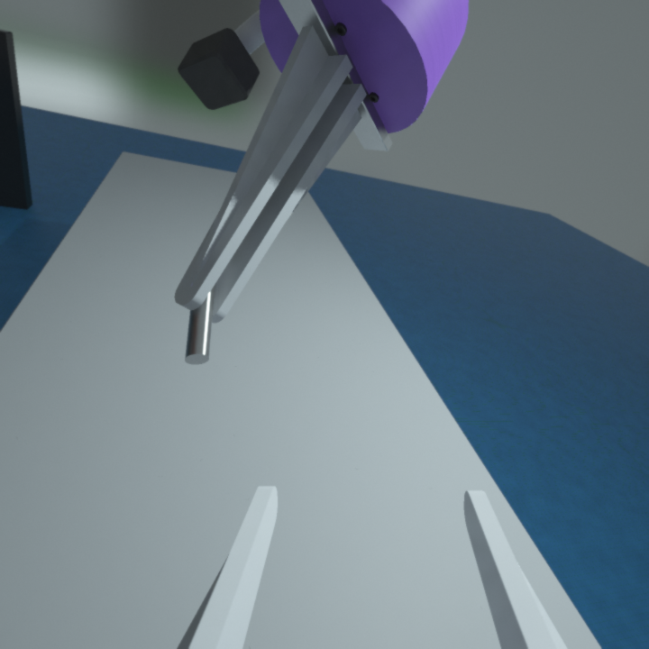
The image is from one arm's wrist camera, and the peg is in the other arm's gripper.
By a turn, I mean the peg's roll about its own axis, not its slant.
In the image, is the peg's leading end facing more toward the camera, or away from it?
Toward
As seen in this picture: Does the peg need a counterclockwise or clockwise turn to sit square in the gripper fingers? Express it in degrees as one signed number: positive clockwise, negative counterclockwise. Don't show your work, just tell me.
+18
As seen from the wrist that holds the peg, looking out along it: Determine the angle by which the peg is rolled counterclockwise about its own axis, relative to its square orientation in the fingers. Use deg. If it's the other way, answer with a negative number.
-18
